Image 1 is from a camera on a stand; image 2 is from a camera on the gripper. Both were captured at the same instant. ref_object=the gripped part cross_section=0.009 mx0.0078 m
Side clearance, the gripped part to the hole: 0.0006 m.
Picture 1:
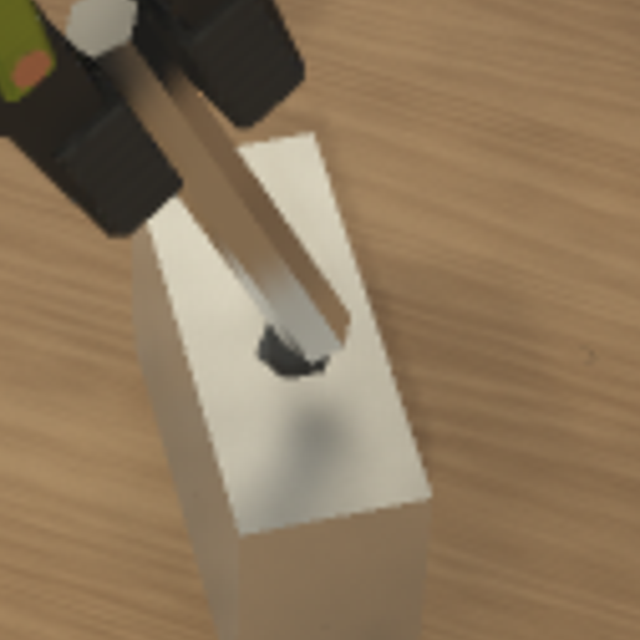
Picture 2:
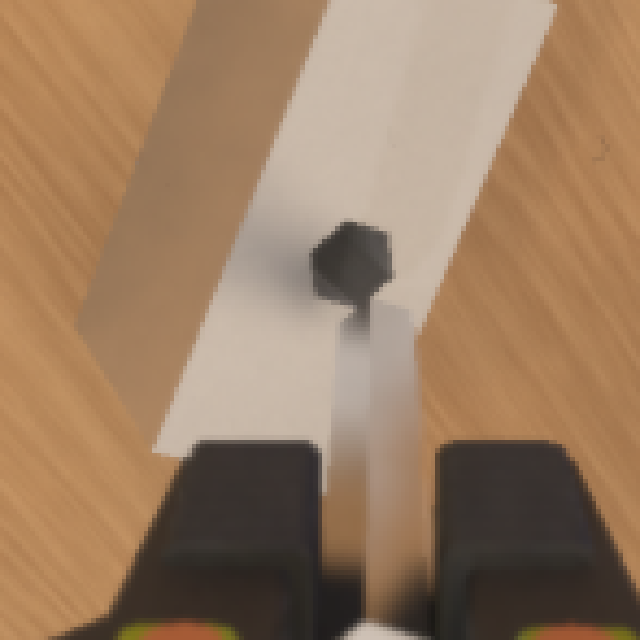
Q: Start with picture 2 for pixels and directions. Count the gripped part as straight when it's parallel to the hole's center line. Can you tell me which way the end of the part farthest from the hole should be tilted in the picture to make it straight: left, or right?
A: Right

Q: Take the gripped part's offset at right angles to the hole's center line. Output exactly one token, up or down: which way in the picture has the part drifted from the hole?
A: down

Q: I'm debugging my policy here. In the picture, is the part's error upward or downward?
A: Downward

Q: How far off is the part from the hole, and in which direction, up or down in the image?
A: 4.8 mm down

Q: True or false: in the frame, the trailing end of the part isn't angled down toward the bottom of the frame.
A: True

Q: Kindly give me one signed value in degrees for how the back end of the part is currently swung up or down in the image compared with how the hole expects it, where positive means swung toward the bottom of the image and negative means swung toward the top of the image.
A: -5°

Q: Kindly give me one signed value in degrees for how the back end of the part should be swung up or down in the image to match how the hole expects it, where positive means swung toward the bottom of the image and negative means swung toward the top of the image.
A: +5°
